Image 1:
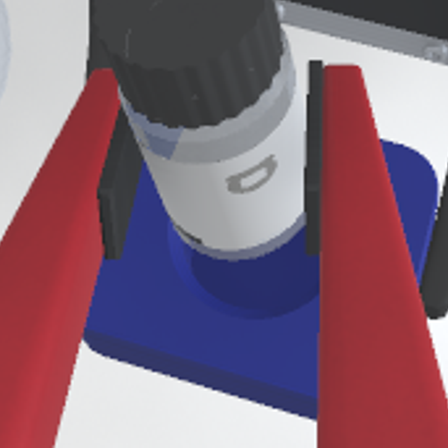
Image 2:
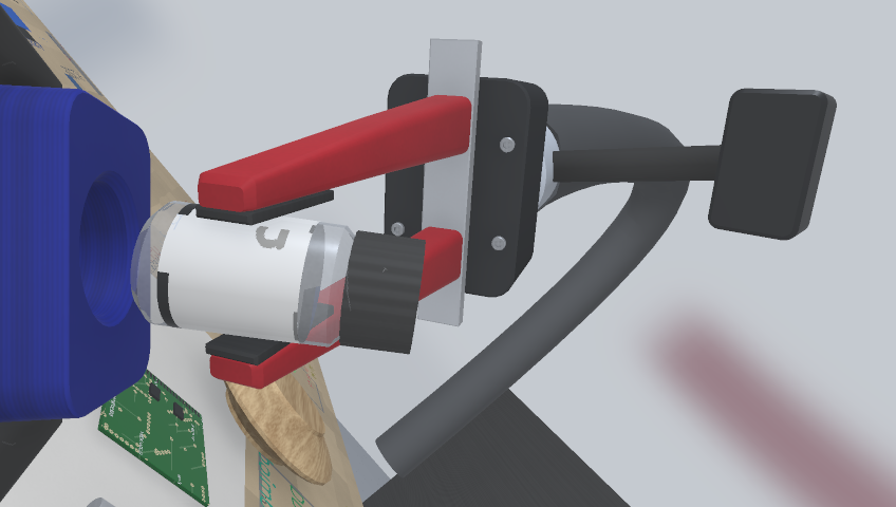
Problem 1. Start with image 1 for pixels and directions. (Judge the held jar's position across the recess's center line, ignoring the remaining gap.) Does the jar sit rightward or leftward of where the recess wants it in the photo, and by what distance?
Leftward, 1.2 mm
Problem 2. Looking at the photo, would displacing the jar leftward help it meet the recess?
No
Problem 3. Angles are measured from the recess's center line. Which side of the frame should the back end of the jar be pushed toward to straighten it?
Right
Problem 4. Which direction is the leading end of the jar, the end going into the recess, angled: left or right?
right
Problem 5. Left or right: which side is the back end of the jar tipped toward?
Left
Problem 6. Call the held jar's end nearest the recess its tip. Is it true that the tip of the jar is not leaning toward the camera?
No
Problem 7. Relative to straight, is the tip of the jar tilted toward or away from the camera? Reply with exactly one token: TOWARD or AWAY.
TOWARD
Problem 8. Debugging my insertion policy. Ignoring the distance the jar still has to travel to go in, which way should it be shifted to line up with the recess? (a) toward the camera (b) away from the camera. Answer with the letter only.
a
